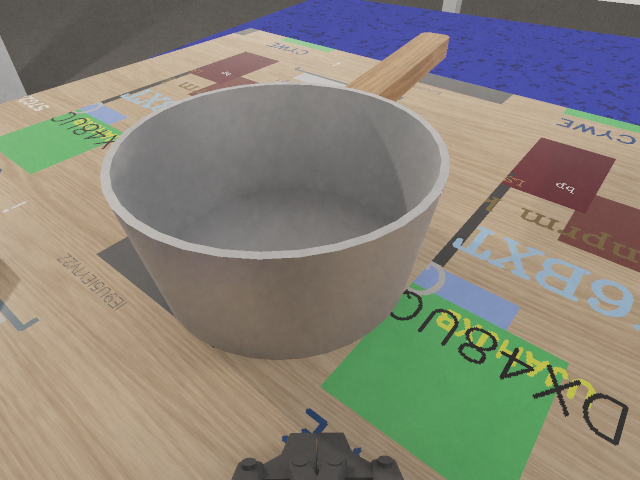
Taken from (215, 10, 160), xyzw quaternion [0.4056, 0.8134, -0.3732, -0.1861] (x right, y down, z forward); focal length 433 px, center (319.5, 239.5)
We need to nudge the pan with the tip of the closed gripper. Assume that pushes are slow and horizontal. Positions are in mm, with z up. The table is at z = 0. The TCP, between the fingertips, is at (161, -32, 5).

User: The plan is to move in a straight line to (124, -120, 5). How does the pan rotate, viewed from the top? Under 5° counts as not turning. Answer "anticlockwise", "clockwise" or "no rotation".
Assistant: clockwise

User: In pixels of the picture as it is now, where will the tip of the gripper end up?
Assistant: (221, 279)

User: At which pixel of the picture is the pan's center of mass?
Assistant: (293, 210)
